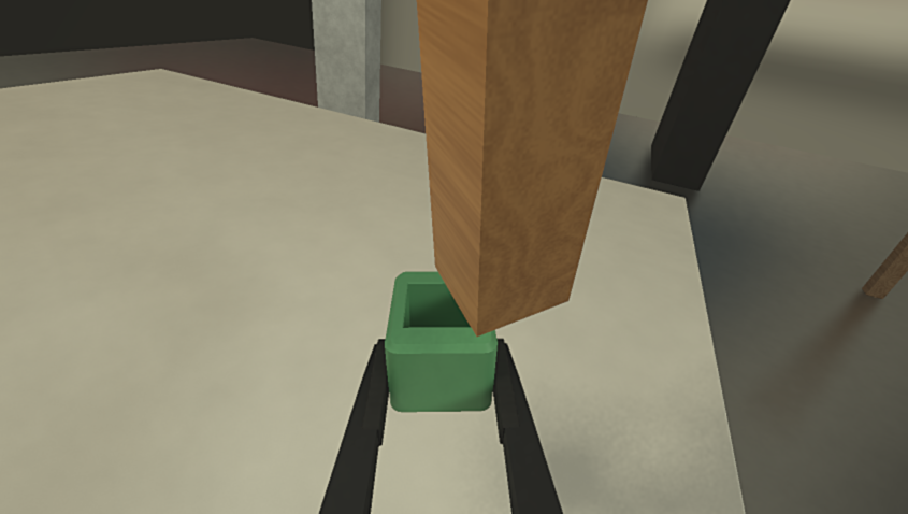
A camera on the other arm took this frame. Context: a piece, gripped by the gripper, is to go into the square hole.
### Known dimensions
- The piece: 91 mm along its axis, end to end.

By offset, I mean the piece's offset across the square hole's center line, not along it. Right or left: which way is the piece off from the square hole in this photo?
It's off to the right.
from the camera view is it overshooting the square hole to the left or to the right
to the right
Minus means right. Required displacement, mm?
14.2 mm
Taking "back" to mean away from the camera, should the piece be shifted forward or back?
back
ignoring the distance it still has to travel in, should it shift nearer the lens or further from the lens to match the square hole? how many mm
further from the lens, 28.8 mm
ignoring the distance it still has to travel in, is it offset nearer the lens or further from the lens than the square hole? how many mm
nearer the lens, 28.8 mm
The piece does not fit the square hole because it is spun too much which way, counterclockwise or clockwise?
counterclockwise
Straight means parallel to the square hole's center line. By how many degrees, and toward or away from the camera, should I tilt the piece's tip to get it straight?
12 degrees, toward the camera.
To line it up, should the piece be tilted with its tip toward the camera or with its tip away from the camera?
Tilt it 12° with its tip toward the camera.
